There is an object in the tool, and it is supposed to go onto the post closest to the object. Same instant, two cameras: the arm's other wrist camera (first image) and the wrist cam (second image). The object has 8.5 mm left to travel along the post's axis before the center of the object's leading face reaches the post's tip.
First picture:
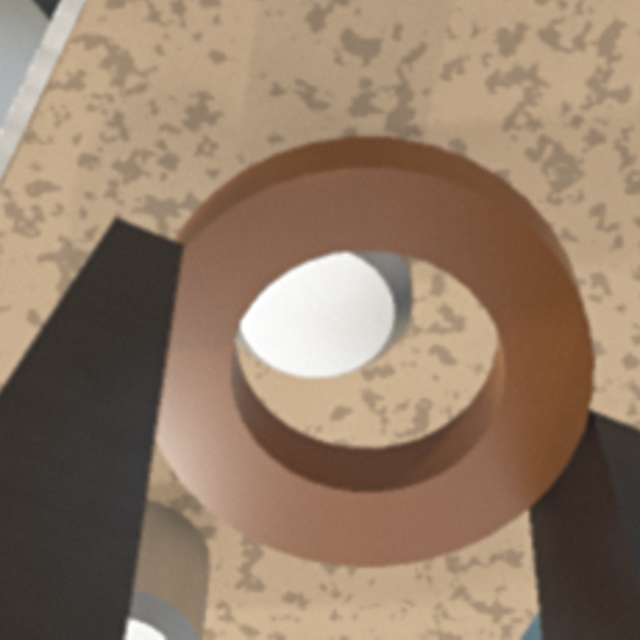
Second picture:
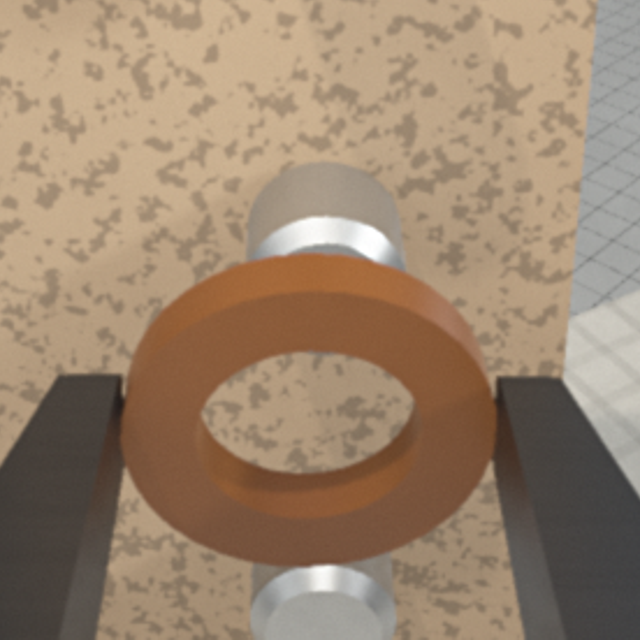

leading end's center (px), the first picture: (366, 333)
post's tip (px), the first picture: (316, 313)
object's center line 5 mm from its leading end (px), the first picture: (367, 367)
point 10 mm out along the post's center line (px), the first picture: (314, 386)
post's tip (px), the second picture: (326, 299)
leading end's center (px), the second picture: (306, 394)
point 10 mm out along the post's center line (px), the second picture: (328, 357)
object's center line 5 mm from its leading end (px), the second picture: (309, 430)
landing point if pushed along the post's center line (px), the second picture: (306, 343)
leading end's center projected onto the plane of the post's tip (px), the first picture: (365, 274)
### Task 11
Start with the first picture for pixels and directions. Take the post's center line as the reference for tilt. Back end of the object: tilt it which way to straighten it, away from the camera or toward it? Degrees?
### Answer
Away from the camera, 5°
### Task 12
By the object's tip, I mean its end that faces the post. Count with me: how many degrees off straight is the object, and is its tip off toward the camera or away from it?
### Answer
5 degrees, away from the camera.
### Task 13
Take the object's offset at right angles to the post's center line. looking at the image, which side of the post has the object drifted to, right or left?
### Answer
right
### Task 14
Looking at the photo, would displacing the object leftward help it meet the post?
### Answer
Yes
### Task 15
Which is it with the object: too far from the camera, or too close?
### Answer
Too close to the camera, 4.6 mm.
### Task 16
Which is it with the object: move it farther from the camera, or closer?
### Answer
Move it farther from the camera, 4.6 mm.
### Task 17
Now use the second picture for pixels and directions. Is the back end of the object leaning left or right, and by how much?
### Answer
Right, 2°
